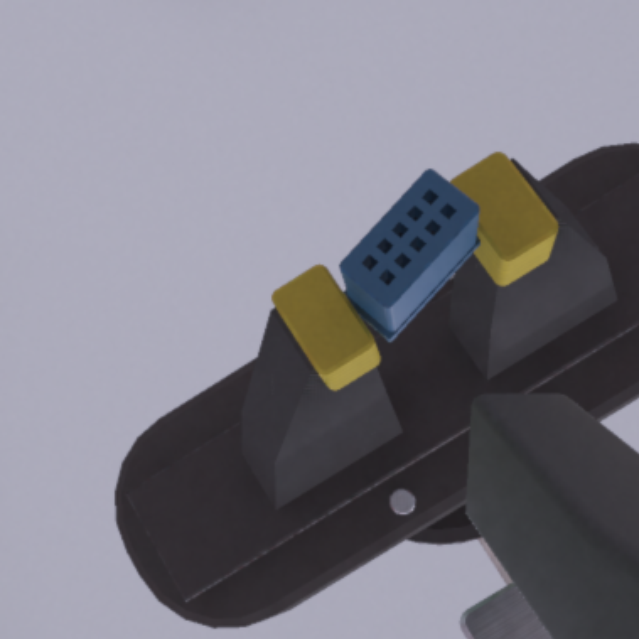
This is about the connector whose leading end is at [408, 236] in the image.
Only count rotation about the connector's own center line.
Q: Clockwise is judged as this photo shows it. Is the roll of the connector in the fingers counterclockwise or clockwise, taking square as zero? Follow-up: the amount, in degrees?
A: counterclockwise, 15.4 degrees

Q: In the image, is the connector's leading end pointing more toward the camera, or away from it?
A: toward

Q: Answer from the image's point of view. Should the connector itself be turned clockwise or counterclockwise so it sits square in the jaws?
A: clockwise

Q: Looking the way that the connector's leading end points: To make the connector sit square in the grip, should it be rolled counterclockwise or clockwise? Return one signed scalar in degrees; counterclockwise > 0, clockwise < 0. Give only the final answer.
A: 15.4

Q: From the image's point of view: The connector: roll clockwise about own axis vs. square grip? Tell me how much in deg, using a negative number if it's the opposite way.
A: -15.4
